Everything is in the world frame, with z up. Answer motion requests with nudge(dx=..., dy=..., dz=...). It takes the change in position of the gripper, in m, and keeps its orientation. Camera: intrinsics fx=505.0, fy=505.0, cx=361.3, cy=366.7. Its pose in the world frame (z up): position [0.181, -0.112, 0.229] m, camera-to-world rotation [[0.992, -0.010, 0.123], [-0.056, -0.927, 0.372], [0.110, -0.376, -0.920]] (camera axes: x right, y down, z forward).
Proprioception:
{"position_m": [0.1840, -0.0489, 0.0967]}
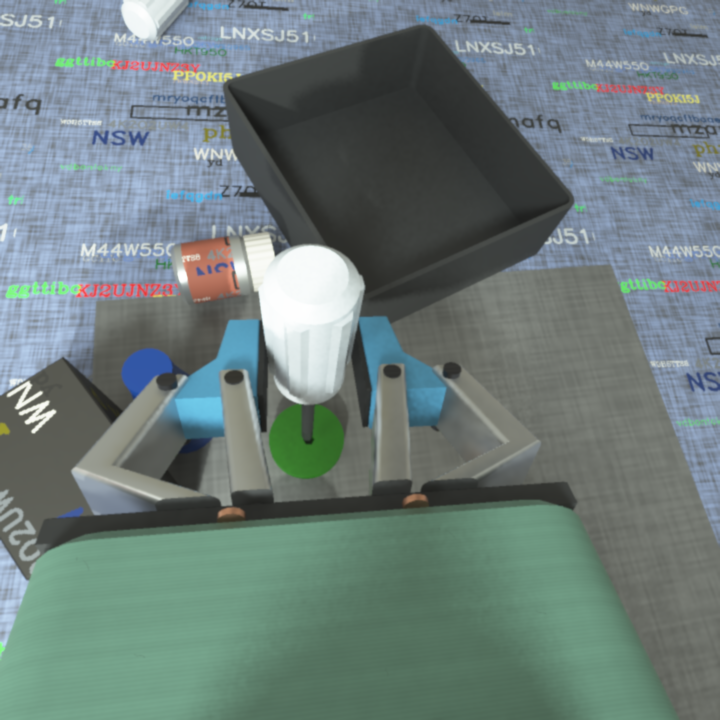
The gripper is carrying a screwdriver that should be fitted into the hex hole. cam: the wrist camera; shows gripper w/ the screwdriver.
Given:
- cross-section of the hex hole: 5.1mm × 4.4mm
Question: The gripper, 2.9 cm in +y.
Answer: nudge(dx=0.0000, dy=0.0290, dz=0.0000)
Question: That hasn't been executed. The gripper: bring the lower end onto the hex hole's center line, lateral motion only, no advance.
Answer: nudge(dx=0.0009, dy=0.0011, dz=0.0000)
